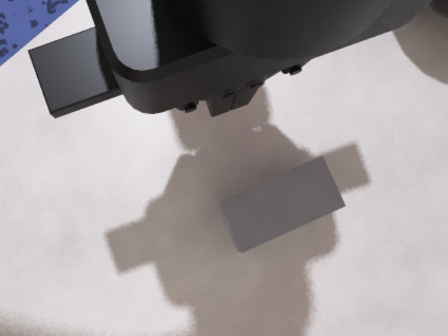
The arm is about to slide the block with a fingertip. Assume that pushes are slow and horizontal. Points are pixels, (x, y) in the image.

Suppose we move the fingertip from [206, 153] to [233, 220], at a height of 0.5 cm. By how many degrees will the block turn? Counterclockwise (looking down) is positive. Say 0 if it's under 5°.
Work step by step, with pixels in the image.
In the image, it goes mostly down.
The center of mass is at [277, 205].
The push's line passes left of the center of mass.
Pushing down, left of the center of mass, turns it counterclockwise.
Answer: 27
